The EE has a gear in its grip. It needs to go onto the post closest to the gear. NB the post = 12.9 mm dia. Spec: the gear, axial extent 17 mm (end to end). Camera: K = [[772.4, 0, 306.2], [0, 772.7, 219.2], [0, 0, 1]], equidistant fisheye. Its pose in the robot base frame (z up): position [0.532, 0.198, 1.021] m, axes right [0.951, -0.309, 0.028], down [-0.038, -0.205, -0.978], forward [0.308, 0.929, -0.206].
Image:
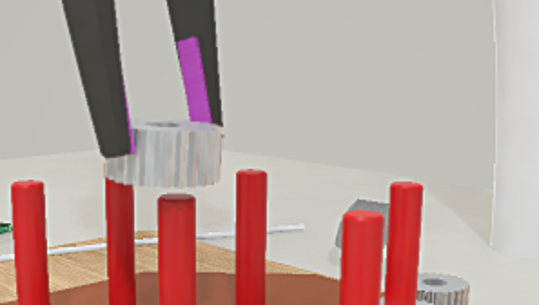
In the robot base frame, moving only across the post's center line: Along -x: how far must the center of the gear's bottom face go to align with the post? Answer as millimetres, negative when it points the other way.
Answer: -4.8

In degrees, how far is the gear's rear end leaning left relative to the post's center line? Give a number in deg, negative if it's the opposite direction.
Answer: -3

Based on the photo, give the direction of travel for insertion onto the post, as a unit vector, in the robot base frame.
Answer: [0.00, 0.00, -1.00]

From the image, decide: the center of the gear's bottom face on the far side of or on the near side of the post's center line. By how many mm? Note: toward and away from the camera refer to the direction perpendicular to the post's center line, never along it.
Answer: Unclear from this view: somewhere between 8.0 mm to the near side and 7.0 mm to the far side. I'd look again from closer, or from another side.

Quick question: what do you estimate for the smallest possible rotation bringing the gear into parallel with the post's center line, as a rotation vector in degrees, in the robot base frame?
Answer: [-2, -2, 0]

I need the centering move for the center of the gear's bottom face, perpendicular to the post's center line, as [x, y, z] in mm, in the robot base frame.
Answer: [4.8, 1.6, 0.0]
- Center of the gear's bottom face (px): [162, 177]
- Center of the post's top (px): [176, 196]
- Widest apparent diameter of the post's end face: 33 px
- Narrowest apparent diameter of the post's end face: 6 px
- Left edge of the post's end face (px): [159, 196]
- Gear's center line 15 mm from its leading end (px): [164, 131]
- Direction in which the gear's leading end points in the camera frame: [-0.08, 0.97, 0.22]
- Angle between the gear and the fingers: 16 degrees
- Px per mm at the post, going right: 3.0
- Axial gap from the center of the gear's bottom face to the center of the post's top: 6.7 mm
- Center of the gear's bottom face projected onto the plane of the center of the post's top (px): [162, 197]
